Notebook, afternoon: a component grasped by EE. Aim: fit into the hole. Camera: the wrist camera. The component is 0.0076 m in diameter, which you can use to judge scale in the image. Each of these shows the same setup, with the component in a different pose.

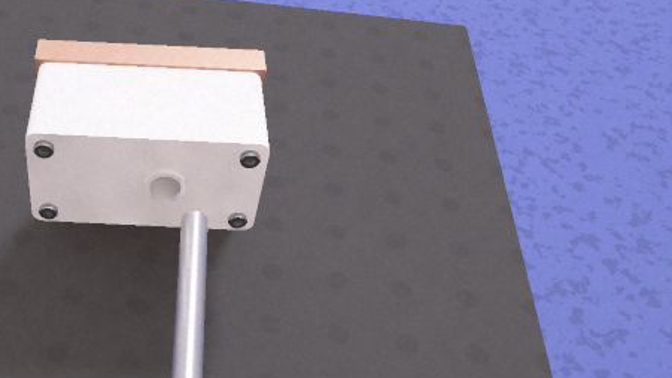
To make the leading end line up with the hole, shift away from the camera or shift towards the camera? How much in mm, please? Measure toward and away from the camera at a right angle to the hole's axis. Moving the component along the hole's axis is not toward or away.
2.5 mm away

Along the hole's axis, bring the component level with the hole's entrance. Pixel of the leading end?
[193, 181]

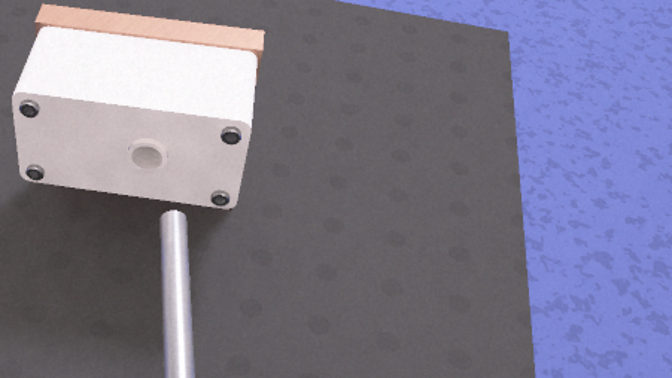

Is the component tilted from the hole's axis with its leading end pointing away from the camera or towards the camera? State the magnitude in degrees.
1° away

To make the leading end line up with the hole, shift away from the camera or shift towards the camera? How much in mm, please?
0.9 mm towards

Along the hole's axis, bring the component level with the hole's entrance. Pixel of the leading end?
[182, 166]

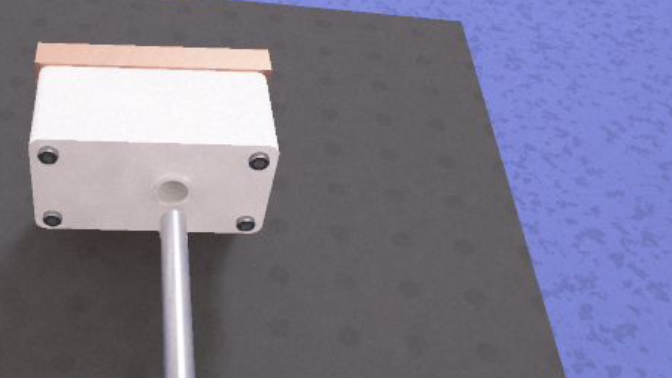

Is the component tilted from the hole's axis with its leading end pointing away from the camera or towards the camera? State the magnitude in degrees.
0°

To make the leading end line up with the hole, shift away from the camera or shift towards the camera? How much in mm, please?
0.0 mm

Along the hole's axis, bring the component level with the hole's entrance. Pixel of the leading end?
[172, 192]

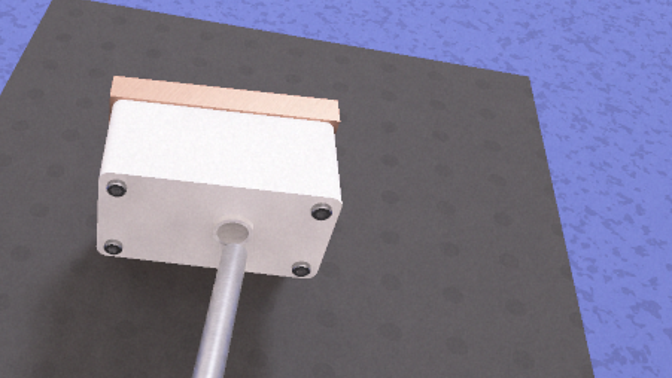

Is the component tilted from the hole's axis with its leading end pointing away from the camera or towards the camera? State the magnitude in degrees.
11° away

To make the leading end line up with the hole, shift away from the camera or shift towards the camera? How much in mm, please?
0.1 mm away

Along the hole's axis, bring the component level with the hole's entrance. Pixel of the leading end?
[235, 233]

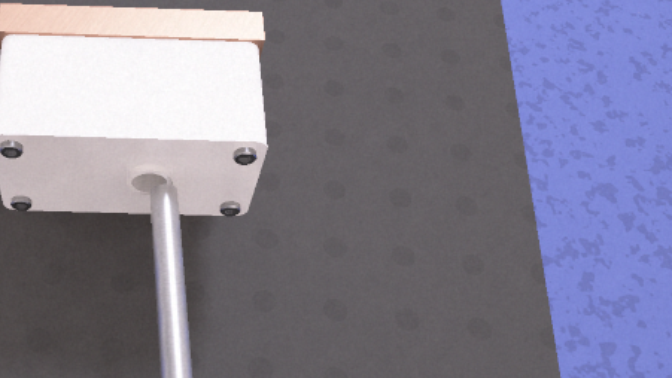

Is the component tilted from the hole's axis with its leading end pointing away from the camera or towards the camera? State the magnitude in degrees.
0°

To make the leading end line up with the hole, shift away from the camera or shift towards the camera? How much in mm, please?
1.8 mm towards

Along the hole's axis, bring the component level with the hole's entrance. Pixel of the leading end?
[163, 186]

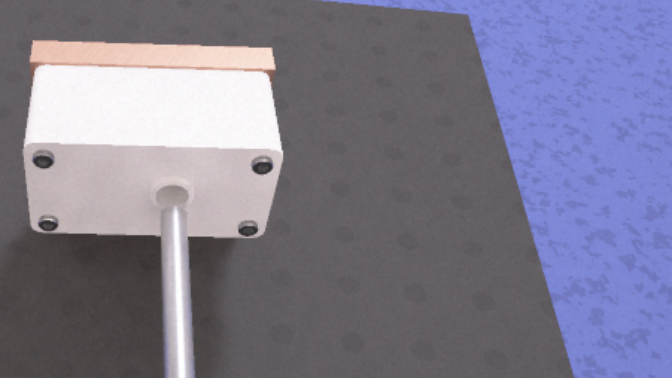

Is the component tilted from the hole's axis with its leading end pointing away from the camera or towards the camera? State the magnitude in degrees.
1° towards

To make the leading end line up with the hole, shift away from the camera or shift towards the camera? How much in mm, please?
2.6 mm towards

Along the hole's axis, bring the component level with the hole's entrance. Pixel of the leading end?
[173, 202]
